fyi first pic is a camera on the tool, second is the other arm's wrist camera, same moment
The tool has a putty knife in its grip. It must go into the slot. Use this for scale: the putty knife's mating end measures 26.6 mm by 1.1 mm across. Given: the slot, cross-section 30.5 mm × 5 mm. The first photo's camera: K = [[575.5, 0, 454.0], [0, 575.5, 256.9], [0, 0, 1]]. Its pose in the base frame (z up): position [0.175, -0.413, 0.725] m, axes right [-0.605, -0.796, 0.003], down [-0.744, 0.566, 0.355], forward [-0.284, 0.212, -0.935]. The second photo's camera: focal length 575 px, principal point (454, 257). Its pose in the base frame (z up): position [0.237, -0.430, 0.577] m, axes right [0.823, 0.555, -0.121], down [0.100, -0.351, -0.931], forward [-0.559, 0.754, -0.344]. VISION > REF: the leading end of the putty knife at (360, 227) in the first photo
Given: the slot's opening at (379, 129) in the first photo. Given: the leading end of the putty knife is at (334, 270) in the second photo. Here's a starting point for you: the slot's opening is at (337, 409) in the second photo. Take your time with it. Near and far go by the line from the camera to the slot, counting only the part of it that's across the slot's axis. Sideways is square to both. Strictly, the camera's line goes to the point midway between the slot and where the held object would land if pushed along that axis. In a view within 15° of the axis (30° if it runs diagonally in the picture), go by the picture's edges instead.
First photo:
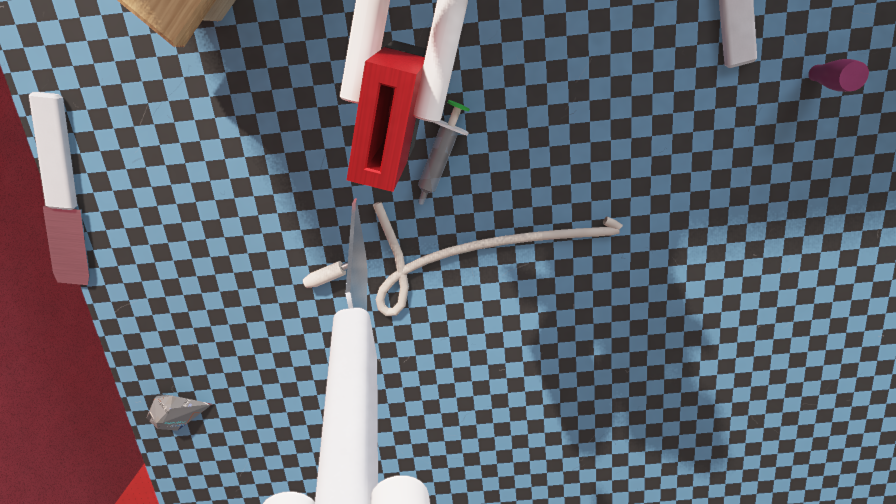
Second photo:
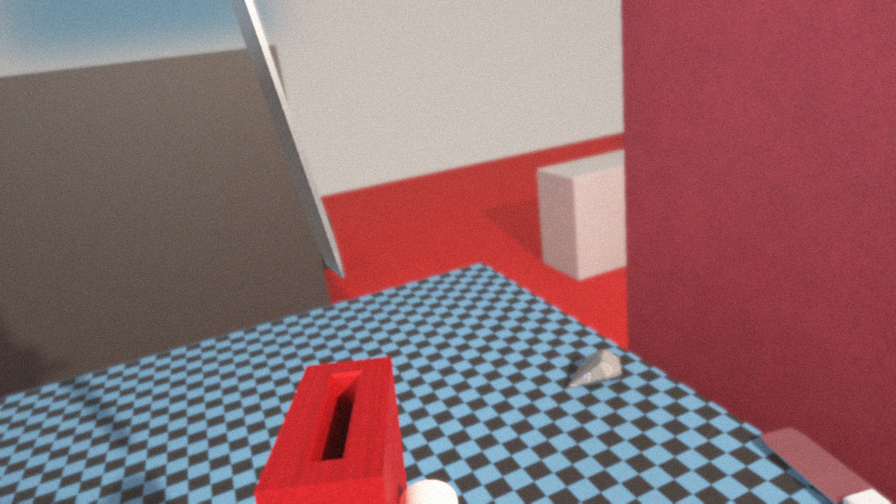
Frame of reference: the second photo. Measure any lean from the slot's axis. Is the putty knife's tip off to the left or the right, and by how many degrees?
The right, 11°
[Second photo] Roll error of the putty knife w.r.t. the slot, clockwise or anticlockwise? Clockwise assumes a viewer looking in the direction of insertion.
Anticlockwise
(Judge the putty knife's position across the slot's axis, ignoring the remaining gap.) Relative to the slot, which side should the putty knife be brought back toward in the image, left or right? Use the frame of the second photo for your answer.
Left
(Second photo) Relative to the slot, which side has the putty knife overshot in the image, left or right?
Right
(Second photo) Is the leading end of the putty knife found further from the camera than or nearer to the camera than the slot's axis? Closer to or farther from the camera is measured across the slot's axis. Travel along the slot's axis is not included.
Further
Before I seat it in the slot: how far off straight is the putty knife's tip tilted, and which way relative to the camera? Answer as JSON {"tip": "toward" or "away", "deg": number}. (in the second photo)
{"tip": "toward", "deg": 3}
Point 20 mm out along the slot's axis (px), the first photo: (368, 145)
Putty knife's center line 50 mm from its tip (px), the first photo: (357, 312)
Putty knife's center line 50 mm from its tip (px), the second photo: (253, 38)
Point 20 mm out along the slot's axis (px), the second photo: (320, 300)
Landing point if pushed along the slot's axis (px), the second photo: (345, 346)
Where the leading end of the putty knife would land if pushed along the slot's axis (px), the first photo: (370, 208)
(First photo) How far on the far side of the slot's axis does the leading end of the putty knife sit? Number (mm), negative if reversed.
28
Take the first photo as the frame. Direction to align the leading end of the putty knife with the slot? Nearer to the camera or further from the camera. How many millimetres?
Nearer, 28 mm
